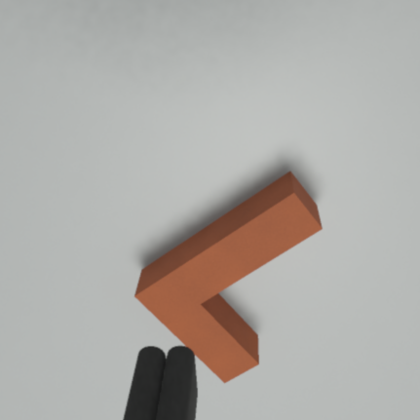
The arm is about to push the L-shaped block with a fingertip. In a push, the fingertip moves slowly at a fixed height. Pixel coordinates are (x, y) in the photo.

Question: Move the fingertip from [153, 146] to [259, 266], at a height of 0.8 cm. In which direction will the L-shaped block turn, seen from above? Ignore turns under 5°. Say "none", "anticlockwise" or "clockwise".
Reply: clockwise
